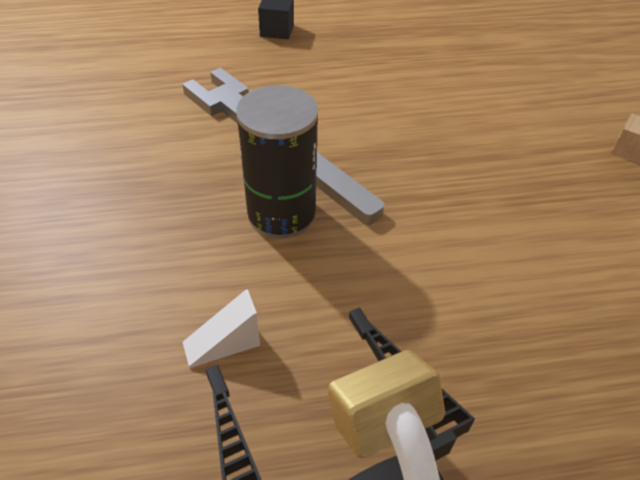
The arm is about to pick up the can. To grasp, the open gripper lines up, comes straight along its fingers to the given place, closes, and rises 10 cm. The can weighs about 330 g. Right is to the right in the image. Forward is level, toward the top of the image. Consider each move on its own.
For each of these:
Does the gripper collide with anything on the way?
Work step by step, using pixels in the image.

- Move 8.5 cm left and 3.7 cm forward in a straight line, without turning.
Path of the gripper's tip: [286, 340] to [171, 294]
Height above the table: 6.1 cm to 6.1 cm
Nothing is in the way.
Answer: No

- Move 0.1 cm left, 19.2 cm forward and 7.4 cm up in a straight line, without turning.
Path of the gripper's tip: [286, 340] to [292, 85]
Height above the table: 6.1 cm to 13.6 cm
Nothing is in the way.
Answer: No
